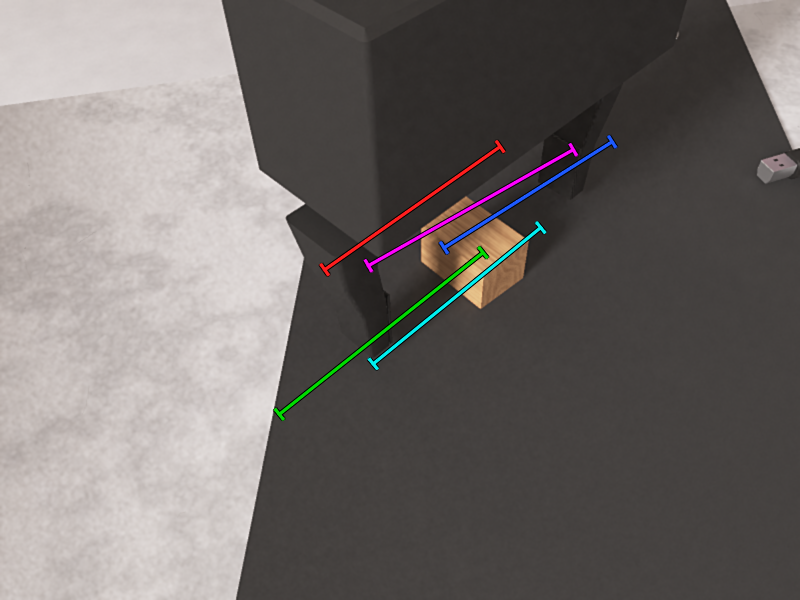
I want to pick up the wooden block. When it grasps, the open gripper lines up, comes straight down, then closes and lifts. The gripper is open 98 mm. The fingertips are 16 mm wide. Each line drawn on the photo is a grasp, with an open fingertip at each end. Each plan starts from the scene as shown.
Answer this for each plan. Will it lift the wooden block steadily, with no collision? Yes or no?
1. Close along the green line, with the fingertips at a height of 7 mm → No
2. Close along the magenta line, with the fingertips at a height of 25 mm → No
